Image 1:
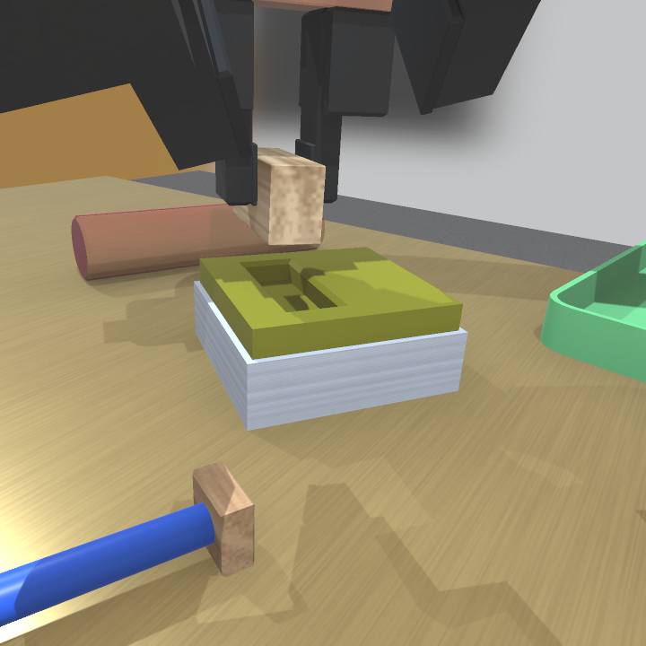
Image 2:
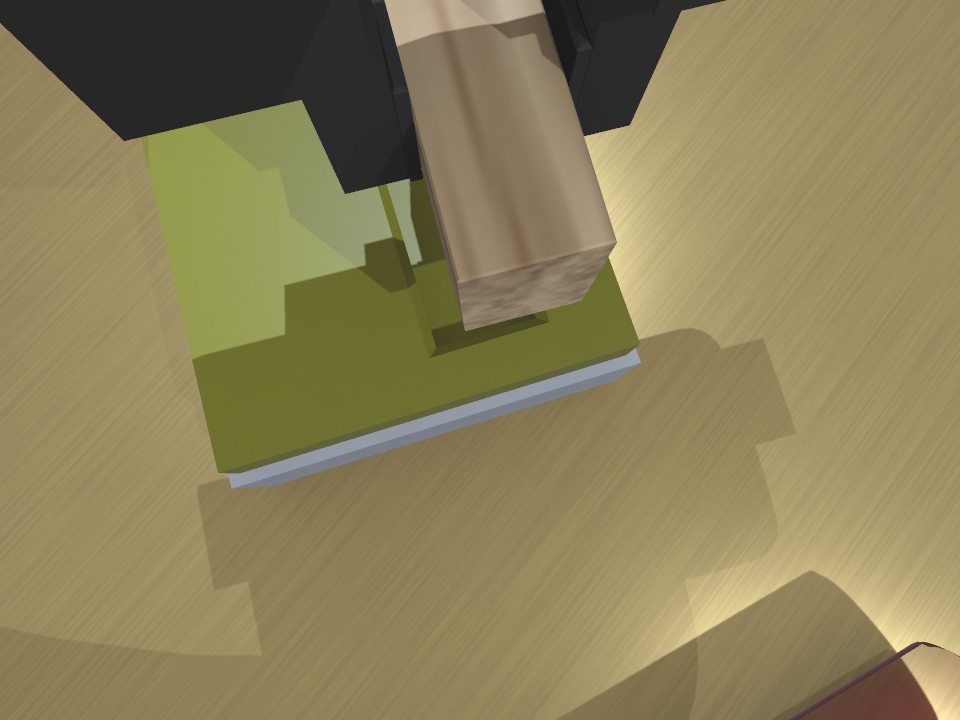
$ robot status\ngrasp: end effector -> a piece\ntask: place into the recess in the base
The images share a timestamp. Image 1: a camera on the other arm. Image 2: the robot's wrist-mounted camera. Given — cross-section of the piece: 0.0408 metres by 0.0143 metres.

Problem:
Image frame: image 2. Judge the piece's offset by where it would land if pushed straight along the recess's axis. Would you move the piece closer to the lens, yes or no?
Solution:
No

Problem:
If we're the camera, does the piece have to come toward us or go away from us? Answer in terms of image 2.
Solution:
away from us

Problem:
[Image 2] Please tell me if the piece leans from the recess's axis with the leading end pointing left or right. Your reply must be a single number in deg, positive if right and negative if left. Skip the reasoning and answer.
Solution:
1

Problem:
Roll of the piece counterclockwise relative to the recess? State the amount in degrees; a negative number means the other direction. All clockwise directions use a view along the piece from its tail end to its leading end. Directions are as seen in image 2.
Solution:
-2

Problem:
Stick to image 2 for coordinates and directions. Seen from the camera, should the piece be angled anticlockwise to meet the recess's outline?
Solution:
Yes

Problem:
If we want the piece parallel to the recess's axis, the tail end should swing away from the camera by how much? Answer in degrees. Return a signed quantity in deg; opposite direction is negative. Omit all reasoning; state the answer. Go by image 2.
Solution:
1
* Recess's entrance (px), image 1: x=288, y=282
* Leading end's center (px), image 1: x=272, y=227
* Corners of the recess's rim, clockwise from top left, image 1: x=244, y=263, x=288, y=259, x=341, y=304, x=289, y=309
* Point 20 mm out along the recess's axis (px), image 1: x=290, y=215
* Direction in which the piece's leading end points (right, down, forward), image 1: [-0.07, 0.93, 0.37]
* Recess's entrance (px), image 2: x=445, y=200
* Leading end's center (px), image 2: x=479, y=160
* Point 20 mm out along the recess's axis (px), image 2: x=437, y=126
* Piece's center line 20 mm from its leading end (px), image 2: x=477, y=55
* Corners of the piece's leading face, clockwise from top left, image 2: x=385, y=31, x=492, y=4, x=581, y=301, x=465, y=331
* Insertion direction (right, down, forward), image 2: [0.00, 0.18, 0.98]
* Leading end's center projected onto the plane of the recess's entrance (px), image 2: x=478, y=214
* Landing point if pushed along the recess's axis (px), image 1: x=271, y=279
